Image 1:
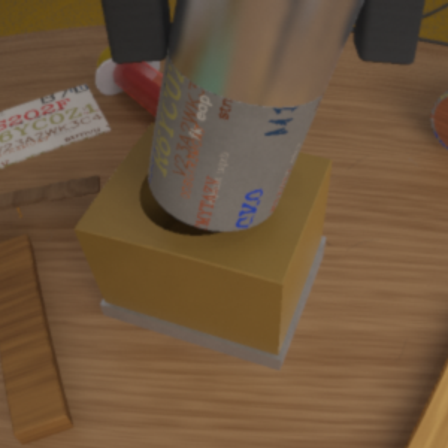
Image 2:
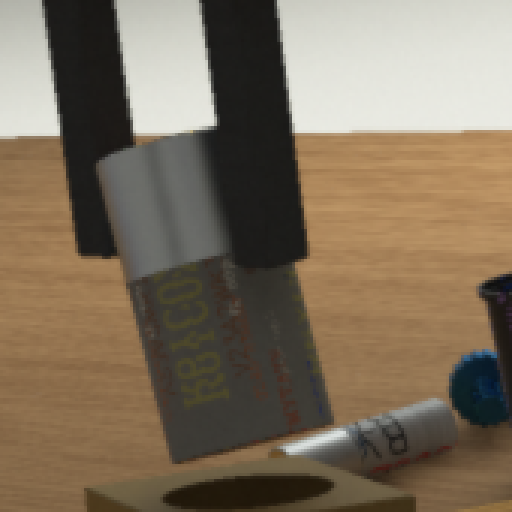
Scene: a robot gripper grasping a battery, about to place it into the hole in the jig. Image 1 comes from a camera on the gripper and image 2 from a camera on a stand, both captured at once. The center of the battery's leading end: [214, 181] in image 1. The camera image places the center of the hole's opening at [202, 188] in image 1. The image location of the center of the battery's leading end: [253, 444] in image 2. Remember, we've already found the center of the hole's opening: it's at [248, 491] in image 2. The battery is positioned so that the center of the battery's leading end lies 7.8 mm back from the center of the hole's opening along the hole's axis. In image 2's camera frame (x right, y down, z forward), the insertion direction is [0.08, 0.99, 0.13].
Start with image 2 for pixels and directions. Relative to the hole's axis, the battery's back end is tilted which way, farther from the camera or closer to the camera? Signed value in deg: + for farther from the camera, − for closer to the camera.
11.3
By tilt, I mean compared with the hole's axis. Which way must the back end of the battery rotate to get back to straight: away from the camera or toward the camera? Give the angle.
Toward the camera, 11.3°
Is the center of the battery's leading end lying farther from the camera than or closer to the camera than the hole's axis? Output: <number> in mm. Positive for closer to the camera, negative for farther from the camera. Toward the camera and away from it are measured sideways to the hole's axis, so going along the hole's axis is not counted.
-7.0
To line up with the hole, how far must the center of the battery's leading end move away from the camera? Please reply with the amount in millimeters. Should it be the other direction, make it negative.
-7.0
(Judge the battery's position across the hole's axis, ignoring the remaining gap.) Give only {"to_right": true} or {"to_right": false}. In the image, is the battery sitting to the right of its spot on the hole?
{"to_right": true}
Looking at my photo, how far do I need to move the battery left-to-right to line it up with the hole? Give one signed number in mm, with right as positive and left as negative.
-1.8 mm
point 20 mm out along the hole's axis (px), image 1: [195, 129]
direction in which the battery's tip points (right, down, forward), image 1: [-0.24, 0.47, 0.85]
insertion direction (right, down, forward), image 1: [0.01, 0.48, 0.88]
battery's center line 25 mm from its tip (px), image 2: [222, 320]
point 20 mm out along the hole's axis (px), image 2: [239, 389]
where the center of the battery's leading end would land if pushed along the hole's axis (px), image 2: [257, 484]
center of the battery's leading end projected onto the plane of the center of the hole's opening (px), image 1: [216, 203]
